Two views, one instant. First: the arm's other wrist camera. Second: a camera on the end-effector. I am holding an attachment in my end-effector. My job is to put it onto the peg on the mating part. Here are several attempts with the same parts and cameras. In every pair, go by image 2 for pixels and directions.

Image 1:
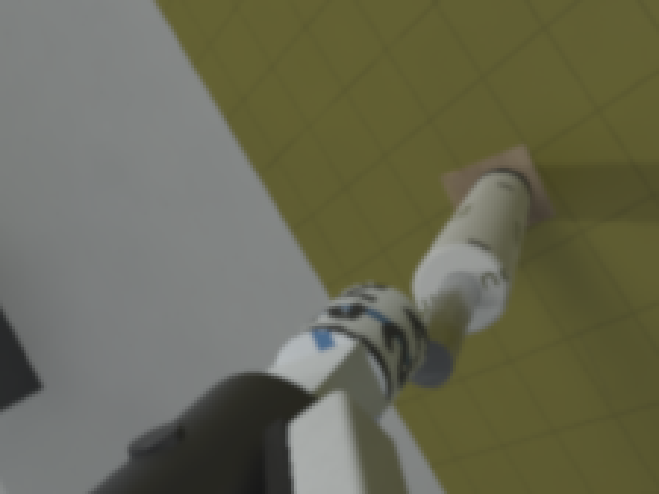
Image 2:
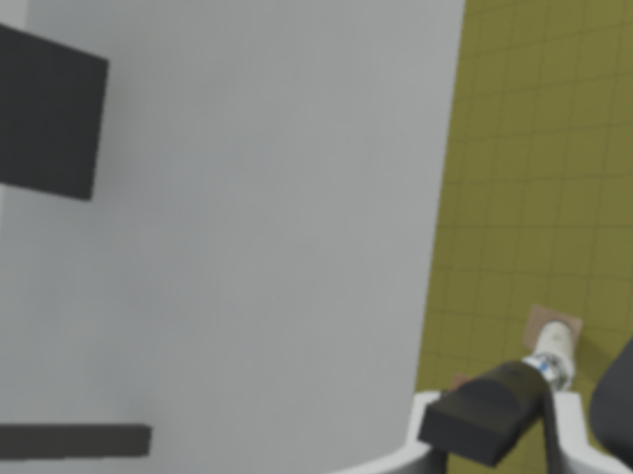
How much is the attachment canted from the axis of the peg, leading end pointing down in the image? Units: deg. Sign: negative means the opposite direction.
0
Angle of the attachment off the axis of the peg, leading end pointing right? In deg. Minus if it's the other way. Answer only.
10
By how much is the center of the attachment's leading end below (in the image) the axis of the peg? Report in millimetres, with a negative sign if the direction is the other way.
-6.1
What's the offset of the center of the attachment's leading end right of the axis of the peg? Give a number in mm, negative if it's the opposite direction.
-1.0

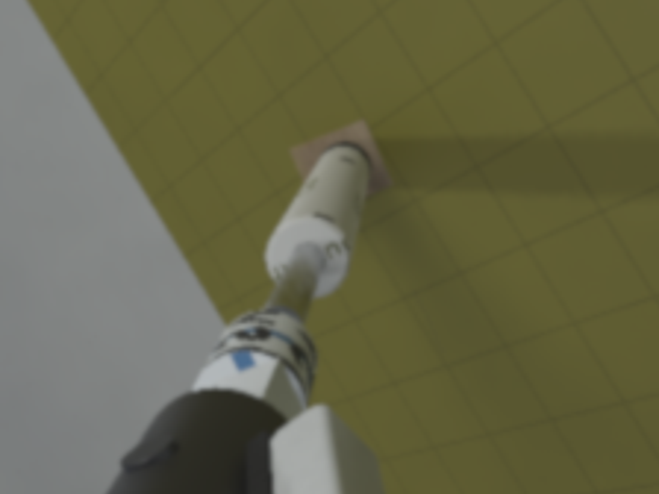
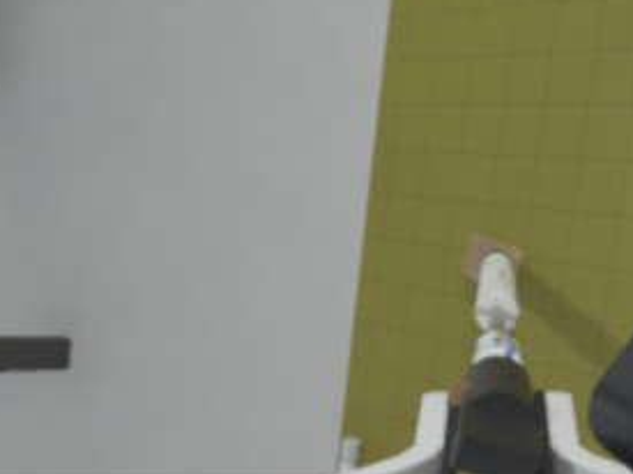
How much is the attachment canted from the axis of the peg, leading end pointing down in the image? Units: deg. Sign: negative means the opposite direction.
0
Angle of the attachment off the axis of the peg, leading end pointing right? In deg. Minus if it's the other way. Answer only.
0
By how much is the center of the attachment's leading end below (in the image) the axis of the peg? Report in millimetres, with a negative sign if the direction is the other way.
0.0
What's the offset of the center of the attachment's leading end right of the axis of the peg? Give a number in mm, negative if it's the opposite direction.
0.0

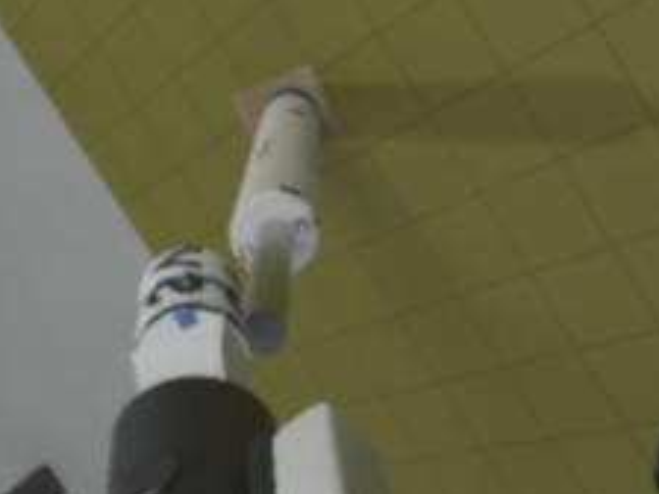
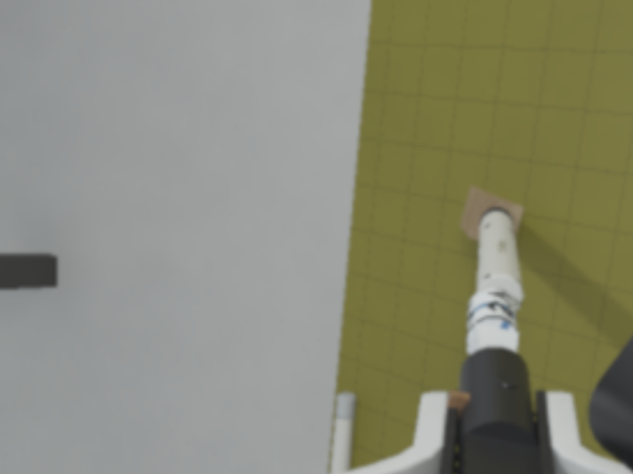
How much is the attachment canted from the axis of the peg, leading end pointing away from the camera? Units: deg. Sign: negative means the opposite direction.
-10
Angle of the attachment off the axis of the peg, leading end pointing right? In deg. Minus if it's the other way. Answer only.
-1
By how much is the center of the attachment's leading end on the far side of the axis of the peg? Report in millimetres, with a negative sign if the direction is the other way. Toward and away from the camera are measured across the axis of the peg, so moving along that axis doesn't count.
-8.6
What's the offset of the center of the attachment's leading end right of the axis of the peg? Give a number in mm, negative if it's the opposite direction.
-2.3
